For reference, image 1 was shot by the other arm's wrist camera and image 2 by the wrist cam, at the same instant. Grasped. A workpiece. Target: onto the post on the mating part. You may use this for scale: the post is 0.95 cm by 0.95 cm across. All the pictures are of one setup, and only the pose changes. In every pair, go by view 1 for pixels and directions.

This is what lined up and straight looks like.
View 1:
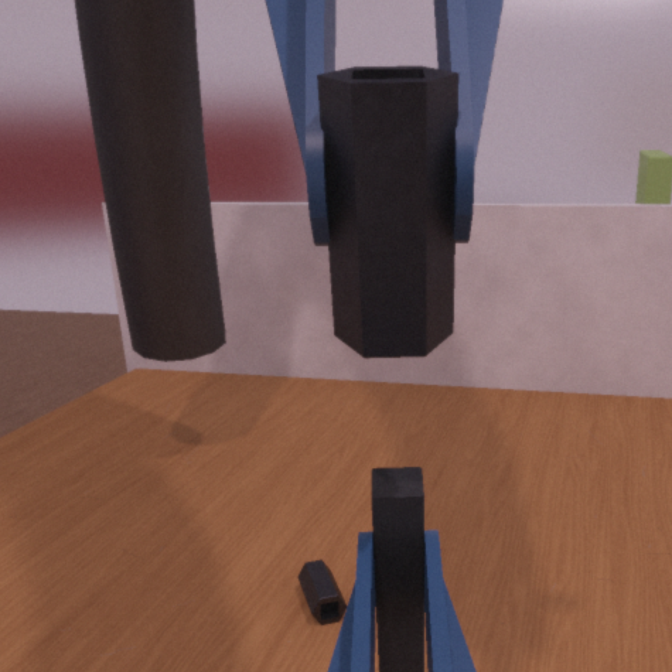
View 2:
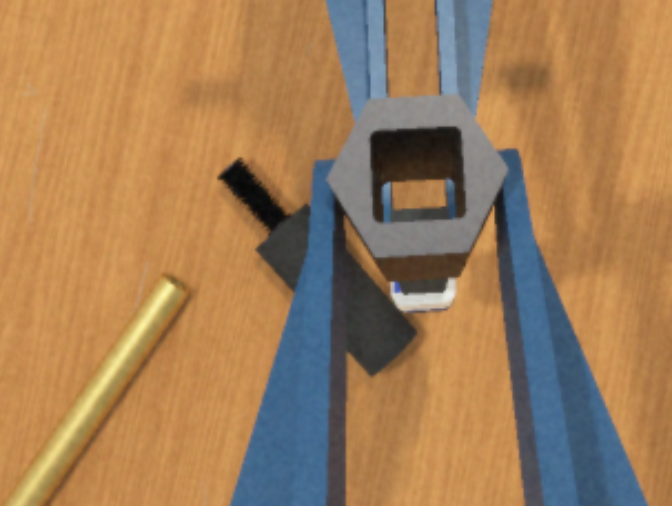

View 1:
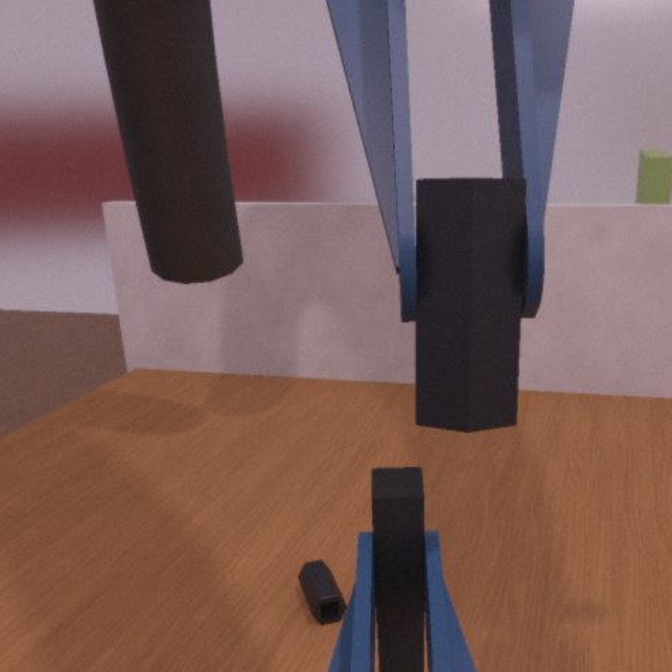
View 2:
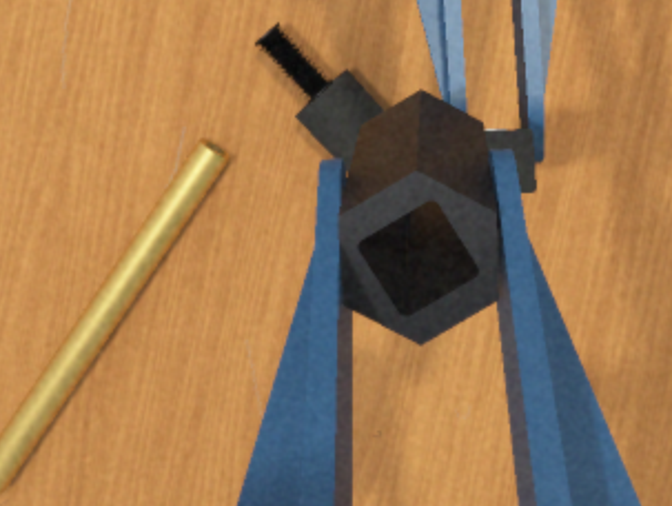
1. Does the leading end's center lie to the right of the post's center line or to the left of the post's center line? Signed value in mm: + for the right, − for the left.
+12
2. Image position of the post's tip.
[397, 481]
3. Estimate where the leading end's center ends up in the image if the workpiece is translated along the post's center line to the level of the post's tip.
[462, 483]

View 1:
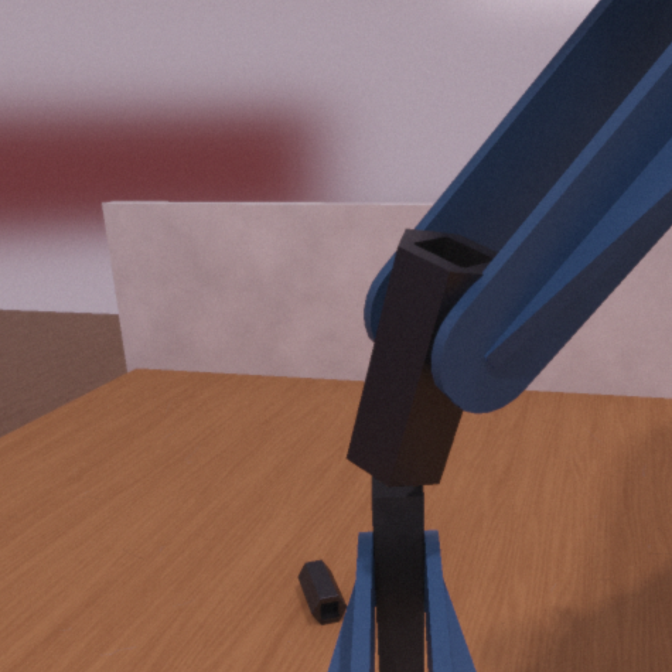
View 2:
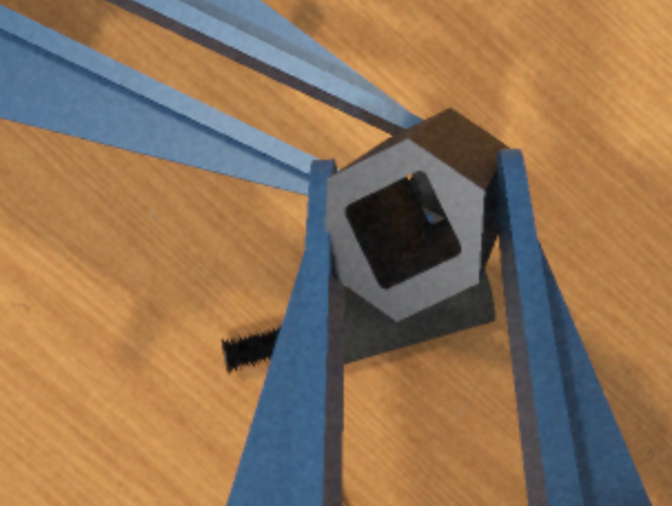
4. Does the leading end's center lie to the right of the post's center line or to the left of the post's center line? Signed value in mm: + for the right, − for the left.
0
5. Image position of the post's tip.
[397, 481]
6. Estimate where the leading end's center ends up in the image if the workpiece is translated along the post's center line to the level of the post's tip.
[396, 481]

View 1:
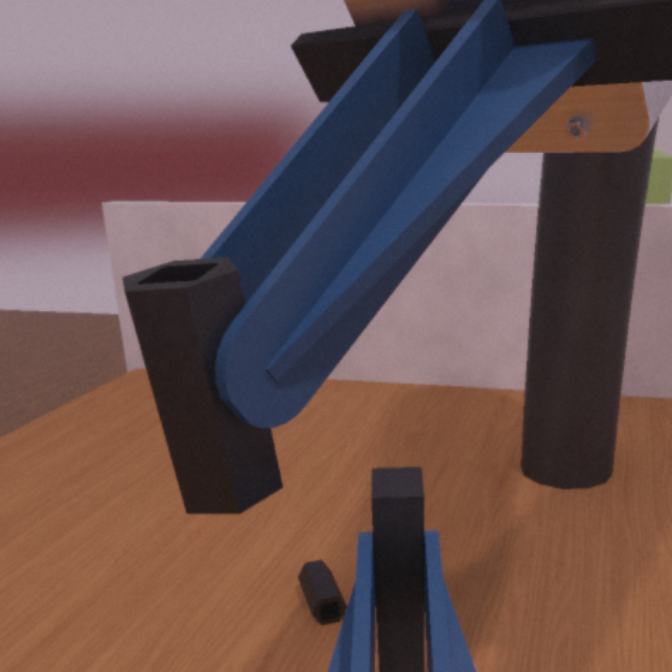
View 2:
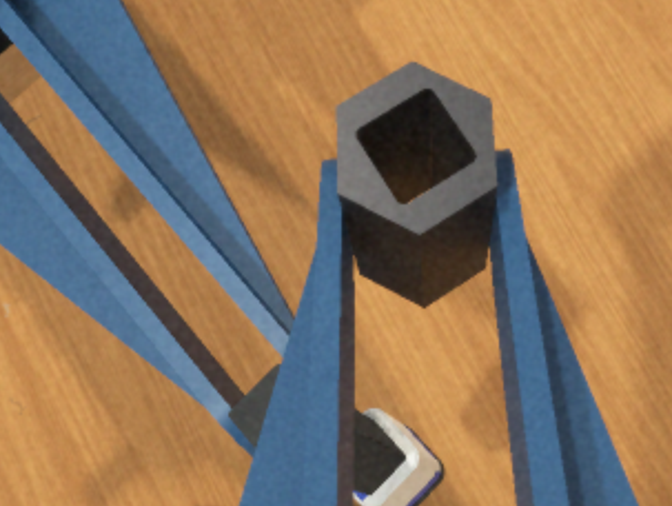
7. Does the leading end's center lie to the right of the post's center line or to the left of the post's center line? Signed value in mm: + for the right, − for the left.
-30
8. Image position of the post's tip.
[397, 481]
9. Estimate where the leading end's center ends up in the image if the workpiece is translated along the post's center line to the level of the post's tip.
[232, 495]

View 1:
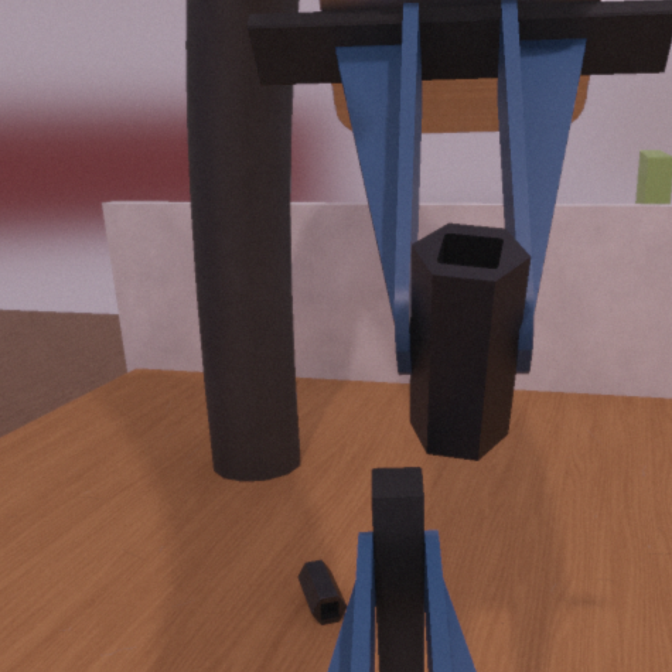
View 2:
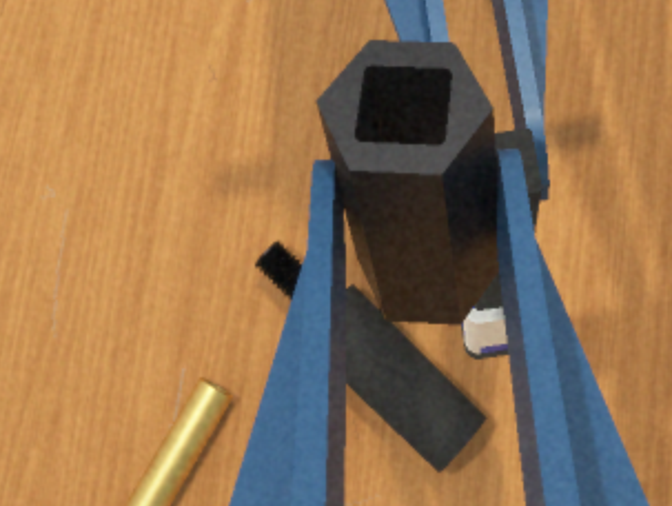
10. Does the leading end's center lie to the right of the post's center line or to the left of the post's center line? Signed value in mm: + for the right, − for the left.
+12
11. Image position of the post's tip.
[397, 481]
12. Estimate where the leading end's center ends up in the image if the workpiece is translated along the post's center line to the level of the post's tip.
[458, 441]

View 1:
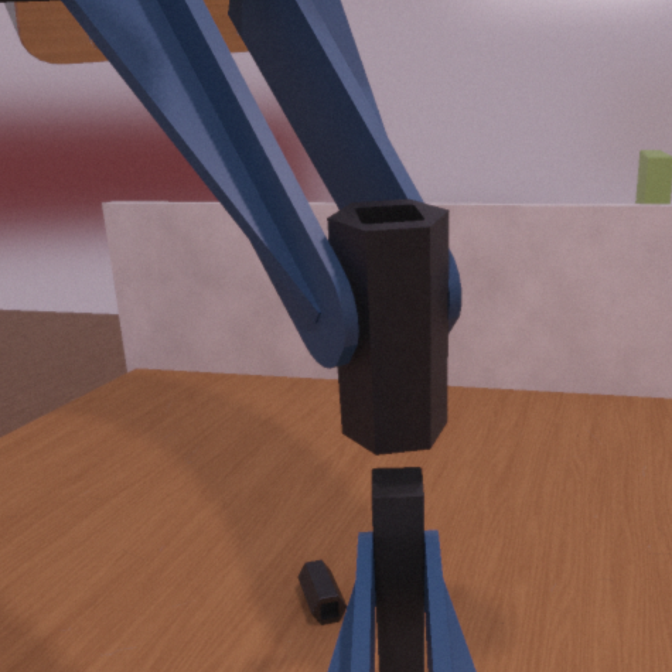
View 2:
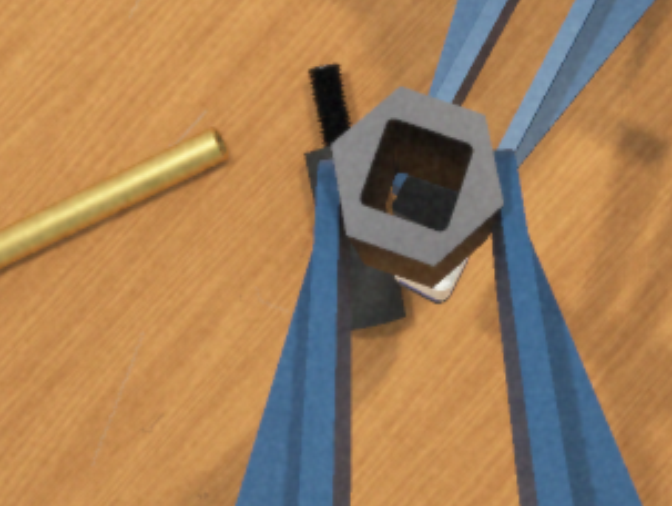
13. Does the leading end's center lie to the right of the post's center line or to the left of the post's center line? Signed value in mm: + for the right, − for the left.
0
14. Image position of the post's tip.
[397, 481]
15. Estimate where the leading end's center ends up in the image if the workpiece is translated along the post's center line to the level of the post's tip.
[396, 467]
